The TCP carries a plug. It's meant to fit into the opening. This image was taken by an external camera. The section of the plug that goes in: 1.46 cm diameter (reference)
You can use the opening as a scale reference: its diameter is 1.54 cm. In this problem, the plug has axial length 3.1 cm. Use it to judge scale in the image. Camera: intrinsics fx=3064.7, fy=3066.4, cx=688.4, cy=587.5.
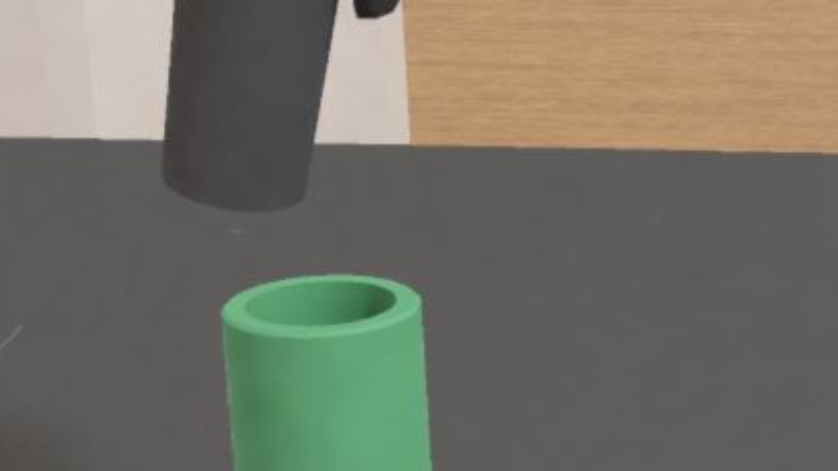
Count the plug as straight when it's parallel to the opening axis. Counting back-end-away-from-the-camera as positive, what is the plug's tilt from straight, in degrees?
-8 degrees
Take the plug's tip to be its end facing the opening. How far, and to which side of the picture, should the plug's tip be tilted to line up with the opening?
11° to the right
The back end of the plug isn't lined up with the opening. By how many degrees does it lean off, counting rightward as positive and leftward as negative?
+11°
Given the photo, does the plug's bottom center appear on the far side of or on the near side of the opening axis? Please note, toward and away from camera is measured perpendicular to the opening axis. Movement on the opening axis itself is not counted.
near side
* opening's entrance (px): (320,303)
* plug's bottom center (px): (233,182)
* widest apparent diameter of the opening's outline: 152 px
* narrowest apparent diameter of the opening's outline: 44 px
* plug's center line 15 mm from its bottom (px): (252,31)
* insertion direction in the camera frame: [0.02, 0.92, 0.38]
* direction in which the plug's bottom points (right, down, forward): [-0.18, 0.86, 0.48]
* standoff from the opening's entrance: 17.0 mm
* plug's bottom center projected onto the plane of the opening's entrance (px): (248,354)
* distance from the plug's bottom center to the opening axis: 17.0 mm
